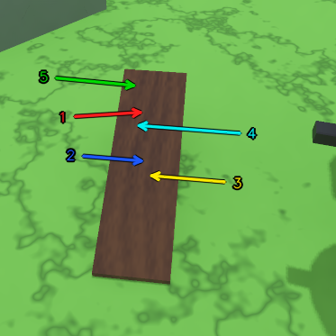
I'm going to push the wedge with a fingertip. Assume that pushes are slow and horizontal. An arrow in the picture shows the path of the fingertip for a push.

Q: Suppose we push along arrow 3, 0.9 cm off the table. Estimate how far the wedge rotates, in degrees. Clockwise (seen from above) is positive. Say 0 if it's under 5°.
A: 27
